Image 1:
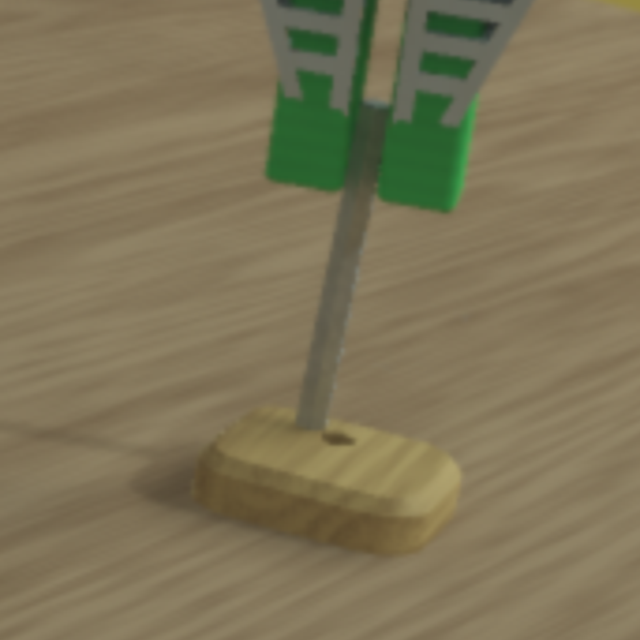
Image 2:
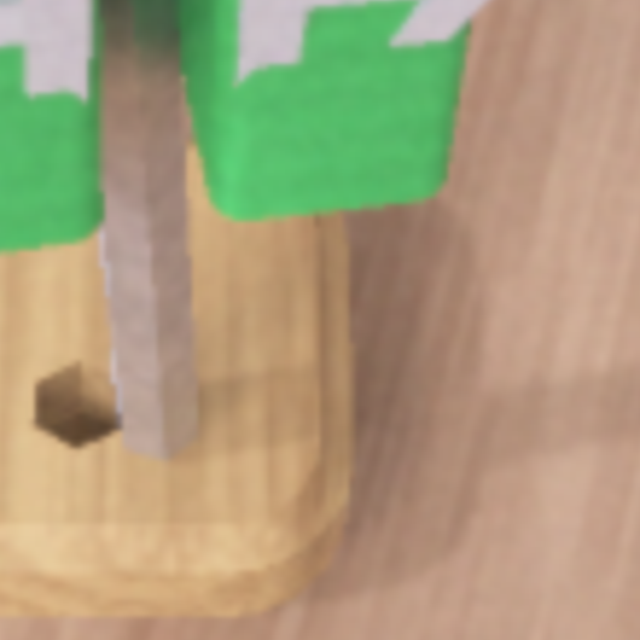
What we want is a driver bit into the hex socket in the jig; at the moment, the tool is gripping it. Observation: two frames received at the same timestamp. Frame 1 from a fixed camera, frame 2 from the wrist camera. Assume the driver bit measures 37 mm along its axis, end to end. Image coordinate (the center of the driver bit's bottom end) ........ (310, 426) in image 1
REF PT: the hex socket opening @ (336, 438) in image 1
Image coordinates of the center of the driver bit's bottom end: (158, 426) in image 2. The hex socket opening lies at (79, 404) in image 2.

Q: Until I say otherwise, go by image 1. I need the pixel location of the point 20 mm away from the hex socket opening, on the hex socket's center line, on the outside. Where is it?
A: (367, 263)

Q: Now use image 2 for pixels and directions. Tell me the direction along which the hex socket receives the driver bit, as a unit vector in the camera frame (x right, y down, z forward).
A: [0.01, 0.34, 0.94]

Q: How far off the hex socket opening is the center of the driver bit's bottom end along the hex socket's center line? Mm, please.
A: 0.2 mm

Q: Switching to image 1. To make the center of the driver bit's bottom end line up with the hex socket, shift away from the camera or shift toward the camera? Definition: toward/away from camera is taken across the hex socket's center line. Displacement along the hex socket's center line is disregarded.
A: toward

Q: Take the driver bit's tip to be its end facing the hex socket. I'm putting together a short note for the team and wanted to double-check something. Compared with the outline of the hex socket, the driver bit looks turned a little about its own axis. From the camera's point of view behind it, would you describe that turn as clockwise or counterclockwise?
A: Counterclockwise

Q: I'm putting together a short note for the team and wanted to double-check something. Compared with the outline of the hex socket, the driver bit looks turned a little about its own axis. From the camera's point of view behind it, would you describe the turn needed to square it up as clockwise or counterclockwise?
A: Clockwise

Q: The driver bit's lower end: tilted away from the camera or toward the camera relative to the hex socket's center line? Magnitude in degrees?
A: 0°

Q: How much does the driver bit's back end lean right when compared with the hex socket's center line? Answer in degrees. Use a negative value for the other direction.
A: 2

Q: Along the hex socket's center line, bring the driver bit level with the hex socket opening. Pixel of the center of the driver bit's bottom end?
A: (309, 427)

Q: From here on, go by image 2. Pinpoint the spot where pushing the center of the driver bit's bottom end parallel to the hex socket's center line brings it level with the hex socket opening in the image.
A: (158, 429)

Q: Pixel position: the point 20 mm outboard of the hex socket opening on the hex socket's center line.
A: (65, 142)

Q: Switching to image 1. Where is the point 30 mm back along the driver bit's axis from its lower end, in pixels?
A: (364, 163)

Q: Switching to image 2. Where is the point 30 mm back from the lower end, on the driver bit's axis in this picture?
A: (127, 13)

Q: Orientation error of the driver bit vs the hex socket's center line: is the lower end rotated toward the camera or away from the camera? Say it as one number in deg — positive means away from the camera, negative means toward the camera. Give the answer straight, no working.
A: 1
